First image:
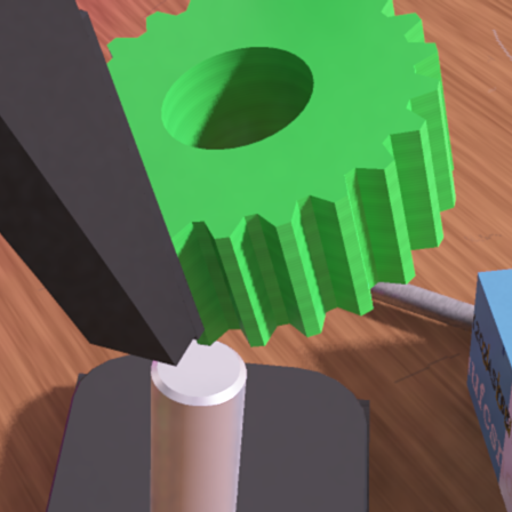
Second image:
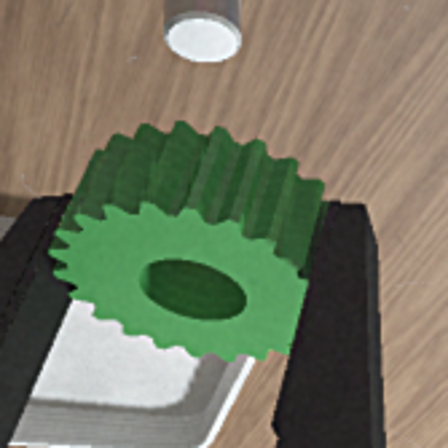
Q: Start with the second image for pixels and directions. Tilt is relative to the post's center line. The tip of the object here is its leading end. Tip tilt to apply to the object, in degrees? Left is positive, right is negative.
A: +15°
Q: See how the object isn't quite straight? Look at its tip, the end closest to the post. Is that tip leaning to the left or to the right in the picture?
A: Right
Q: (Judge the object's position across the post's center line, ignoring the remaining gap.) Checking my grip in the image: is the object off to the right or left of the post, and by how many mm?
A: Right, 2.0 mm
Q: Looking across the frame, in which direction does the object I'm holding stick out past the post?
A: To the right.
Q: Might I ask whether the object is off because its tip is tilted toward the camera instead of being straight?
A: No
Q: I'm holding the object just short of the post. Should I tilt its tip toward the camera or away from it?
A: Toward the camera.
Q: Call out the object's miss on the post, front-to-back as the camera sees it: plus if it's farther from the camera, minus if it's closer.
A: +5.7 mm
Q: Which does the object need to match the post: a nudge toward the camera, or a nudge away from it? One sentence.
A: It needs a nudge toward the camera.
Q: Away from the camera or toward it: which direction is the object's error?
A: Away from the camera.
